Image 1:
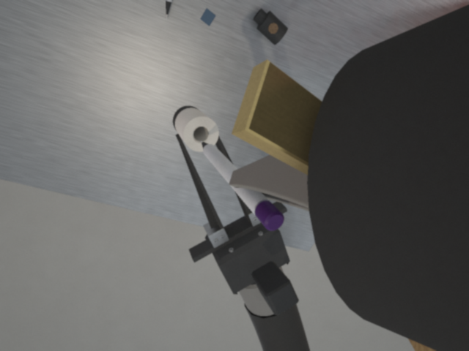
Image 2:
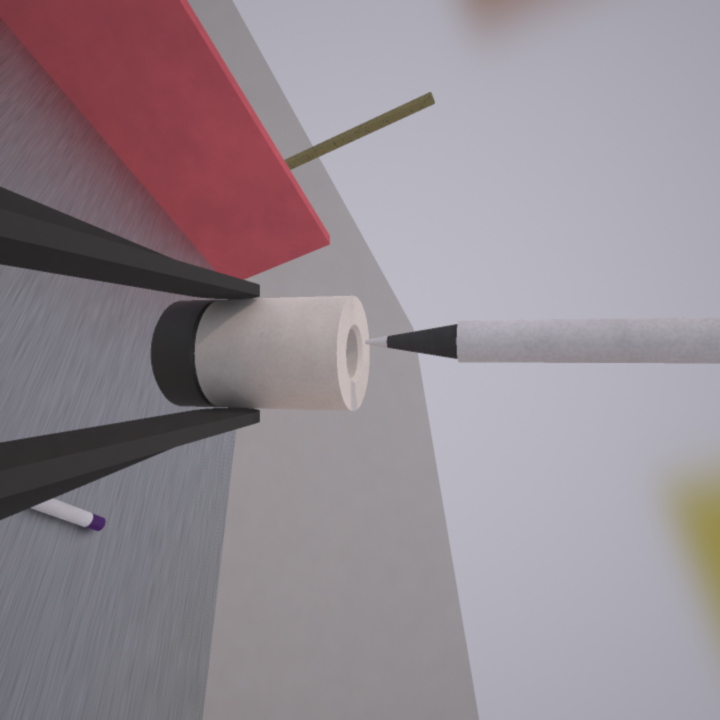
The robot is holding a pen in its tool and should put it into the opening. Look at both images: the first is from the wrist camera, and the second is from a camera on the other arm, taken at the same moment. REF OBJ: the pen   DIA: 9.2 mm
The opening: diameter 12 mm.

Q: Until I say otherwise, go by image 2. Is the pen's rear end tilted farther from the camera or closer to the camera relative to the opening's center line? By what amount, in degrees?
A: 0.0°

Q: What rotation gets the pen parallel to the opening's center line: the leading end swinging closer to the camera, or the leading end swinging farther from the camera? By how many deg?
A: 0.0°

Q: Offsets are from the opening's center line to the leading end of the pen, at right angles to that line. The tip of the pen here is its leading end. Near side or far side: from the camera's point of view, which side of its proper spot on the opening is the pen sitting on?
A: Near side

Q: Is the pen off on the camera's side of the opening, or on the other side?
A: the camera's side

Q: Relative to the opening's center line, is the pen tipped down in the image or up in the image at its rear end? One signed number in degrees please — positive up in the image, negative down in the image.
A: 0.0
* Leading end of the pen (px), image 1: (201, 141)
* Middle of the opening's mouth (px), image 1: (201, 134)
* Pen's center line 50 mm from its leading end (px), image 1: (222, 164)
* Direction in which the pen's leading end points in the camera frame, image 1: [-0.37, -0.39, 0.85]
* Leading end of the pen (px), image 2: (365, 342)
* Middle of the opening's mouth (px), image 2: (354, 353)
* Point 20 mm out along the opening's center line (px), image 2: (438, 353)
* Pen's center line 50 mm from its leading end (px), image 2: (598, 340)
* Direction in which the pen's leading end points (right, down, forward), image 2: [-0.97, 0.00, 0.26]
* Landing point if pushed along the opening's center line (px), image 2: (350, 342)
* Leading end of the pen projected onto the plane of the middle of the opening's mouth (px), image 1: (200, 140)

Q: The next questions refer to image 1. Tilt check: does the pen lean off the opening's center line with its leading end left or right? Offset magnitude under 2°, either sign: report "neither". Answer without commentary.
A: neither
